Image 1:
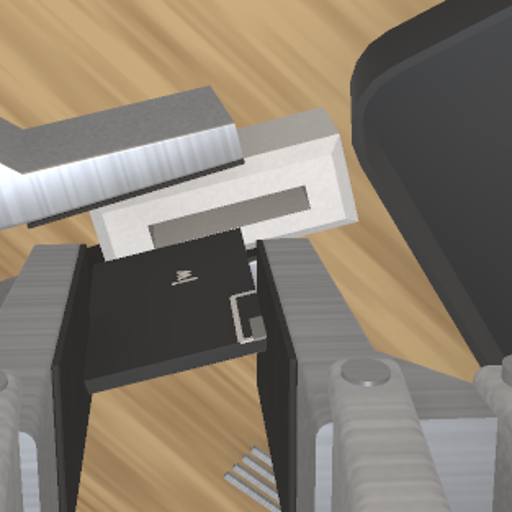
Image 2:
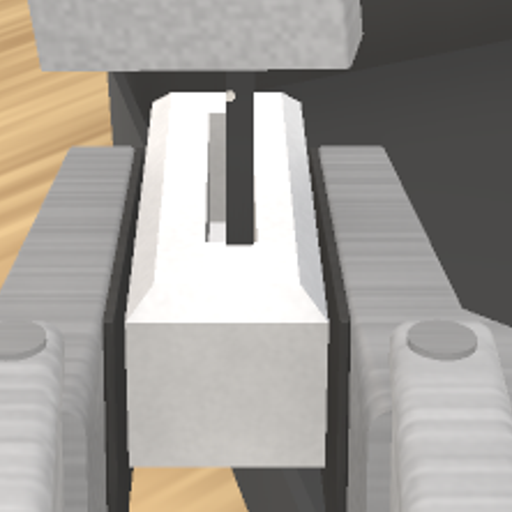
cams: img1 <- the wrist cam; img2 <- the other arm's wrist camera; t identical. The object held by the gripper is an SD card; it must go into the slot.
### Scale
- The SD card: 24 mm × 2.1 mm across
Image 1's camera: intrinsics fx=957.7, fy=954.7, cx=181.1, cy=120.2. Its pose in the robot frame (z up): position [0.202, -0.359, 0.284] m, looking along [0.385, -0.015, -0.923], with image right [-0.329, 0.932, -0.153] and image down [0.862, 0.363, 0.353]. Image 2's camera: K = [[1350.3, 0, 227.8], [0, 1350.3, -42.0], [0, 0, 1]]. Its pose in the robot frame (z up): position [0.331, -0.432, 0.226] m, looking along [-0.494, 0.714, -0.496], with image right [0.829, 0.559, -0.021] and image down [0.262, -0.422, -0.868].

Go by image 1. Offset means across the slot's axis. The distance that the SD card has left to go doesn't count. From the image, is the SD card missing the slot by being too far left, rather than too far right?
Yes
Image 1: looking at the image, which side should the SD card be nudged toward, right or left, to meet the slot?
right
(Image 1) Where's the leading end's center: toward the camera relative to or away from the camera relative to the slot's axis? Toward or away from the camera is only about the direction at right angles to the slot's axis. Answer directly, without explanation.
away
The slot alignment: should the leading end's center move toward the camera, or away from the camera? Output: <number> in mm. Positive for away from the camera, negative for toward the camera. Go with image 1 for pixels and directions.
-2
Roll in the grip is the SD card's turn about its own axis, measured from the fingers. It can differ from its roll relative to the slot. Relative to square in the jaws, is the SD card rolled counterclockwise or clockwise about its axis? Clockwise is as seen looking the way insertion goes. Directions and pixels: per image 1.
counterclockwise
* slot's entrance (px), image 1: (229, 217)
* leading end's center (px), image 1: (168, 251)
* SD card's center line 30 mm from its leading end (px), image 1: (176, 357)
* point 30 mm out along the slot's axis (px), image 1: (250, 312)
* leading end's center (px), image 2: (239, 175)
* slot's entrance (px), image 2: (230, 171)
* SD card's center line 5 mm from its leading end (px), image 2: (239, 122)
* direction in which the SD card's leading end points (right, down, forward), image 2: [0.00, 0.95, 0.31]
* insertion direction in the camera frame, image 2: [0.00, 0.95, 0.31]
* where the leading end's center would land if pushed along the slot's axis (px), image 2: (238, 227)
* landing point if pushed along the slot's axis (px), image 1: (167, 237)
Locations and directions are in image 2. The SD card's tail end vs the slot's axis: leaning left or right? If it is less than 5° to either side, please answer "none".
none
